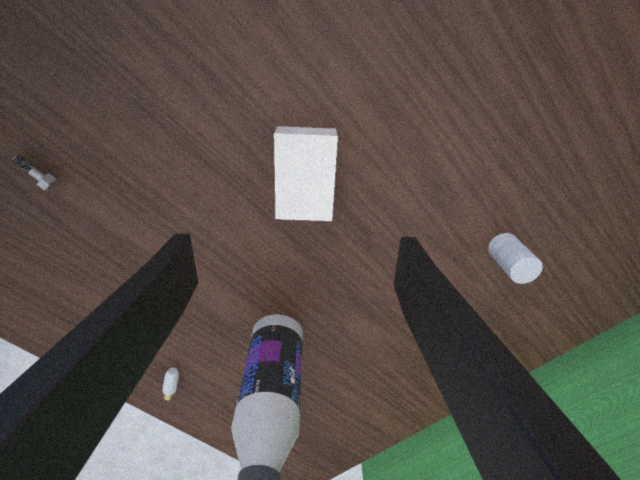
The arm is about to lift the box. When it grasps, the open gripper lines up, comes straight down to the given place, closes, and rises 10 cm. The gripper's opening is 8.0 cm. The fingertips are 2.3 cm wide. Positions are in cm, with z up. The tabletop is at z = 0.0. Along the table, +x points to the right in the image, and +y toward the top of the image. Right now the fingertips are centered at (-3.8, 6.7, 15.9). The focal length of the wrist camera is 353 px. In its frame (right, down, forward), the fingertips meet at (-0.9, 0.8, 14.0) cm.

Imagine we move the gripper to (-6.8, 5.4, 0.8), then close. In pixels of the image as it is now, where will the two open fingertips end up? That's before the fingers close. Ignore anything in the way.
(216, 171) and (318, 173)

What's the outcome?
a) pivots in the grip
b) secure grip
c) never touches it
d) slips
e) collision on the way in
e

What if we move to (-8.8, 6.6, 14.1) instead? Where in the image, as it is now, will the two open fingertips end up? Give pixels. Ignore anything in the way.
(92, 240) and (274, 243)

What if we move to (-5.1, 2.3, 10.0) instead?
(215, 270) and (348, 271)

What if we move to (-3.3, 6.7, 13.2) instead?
(224, 228) and (396, 230)

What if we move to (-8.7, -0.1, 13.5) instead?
(138, 342) and (286, 344)

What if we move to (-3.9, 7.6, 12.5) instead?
(210, 203) and (381, 206)

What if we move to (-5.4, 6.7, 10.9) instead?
(192, 208) and (347, 210)

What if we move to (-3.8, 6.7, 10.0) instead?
(227, 201) and (374, 203)

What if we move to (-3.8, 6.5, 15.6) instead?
(197, 261) and (394, 264)
